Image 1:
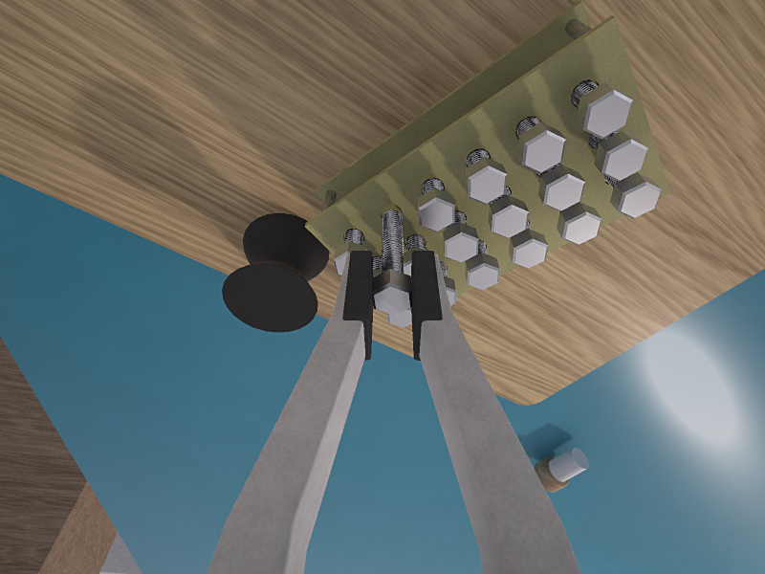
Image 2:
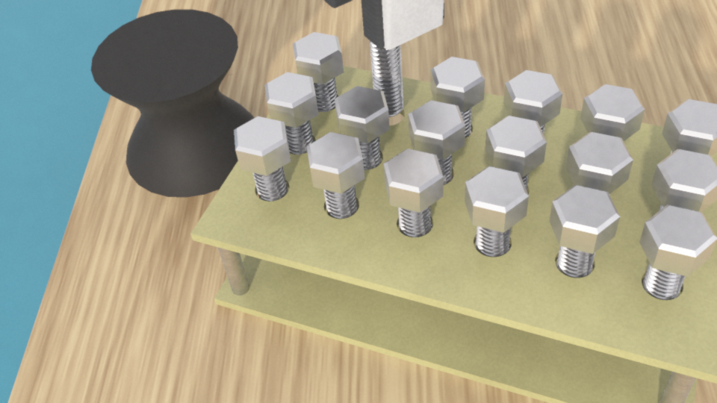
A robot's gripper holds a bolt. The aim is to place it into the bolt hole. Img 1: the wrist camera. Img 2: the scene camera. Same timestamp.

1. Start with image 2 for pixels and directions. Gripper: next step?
It's lined up and straight, so push it straight in.
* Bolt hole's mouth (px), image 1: [391, 214]
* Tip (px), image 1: [392, 217]
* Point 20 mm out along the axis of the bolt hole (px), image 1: [391, 243]
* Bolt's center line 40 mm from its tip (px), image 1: [392, 284]
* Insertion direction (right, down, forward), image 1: [0.02, -0.67, 0.74]
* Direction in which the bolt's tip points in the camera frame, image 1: [0.02, -0.67, 0.74]
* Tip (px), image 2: [389, 108]
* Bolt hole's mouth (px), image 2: [388, 114]
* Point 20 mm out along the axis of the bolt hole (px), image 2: [385, 57]
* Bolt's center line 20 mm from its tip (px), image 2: [385, 50]
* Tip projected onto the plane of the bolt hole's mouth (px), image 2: [389, 115]
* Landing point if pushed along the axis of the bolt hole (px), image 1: [392, 214]
